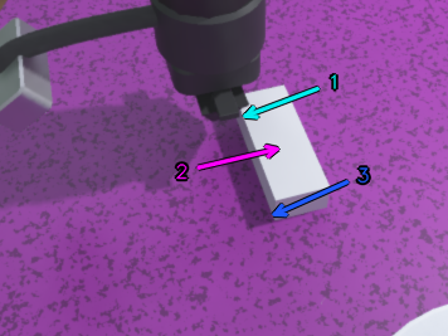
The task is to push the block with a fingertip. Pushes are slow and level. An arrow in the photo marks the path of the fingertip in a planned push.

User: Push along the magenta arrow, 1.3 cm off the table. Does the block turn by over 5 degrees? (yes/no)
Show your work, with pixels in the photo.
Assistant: The push goes from (198, 167) to (276, 149).
In the photo, it goes mostly right.
The center of mass is at (279, 149).
The push's line passes through the center of mass.
Pushing right, through the center of mass, slides it with almost no turn.
Answer: no
